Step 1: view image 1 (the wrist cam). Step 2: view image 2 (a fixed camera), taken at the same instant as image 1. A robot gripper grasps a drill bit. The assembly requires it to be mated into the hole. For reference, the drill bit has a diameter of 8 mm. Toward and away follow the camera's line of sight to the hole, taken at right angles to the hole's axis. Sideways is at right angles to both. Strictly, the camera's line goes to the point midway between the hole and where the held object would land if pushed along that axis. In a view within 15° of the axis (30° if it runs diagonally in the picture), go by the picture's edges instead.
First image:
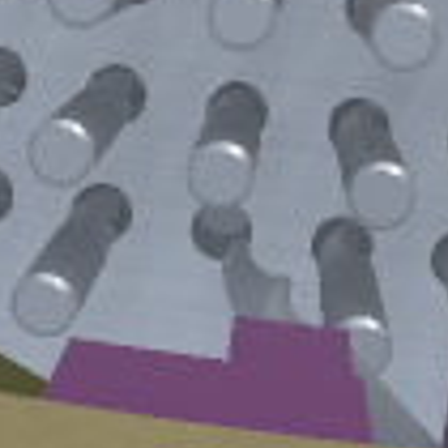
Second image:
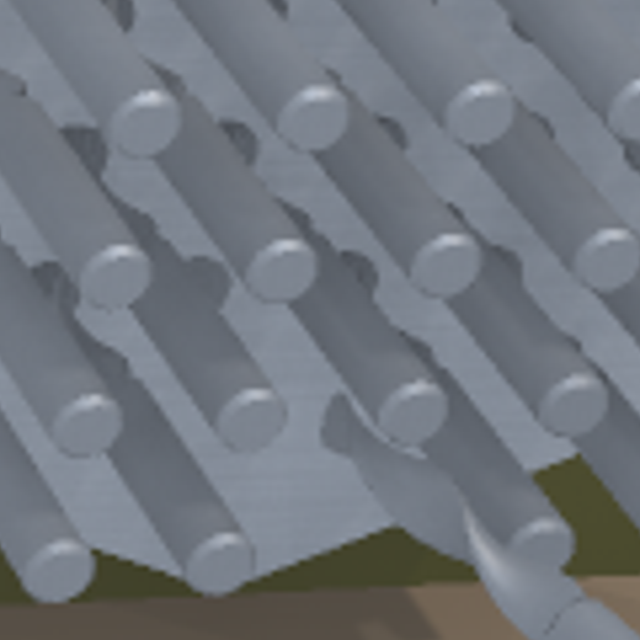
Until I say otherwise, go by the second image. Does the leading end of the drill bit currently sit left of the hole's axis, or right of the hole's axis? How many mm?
right, 5 mm
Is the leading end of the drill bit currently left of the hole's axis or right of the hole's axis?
right
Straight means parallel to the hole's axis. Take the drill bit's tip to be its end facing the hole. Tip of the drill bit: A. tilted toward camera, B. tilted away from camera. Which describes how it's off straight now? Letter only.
A
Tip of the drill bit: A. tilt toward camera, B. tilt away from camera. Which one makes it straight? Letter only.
B
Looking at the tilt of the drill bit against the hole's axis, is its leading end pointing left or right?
left
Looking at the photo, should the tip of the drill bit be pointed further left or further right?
It should be pointed further right.
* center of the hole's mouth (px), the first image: (221, 230)
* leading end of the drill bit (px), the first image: (237, 262)
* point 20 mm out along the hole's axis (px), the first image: (214, 263)
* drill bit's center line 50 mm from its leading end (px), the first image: (355, 412)
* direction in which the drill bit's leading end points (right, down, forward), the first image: [-0.26, -0.05, 0.96]
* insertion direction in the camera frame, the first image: [0.00, 0.01, 1.00]
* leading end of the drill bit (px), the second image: (334, 420)
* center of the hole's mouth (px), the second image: (192, 290)
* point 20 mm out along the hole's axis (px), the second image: (262, 389)
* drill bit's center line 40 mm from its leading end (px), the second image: (582, 636)
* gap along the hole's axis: 31 mm
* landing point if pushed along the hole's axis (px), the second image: (222, 266)
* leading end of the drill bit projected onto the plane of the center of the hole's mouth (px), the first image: (244, 212)
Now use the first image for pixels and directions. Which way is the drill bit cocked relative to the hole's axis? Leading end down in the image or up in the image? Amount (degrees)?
up, 3 degrees
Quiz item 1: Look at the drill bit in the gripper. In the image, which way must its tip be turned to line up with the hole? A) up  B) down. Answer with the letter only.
B
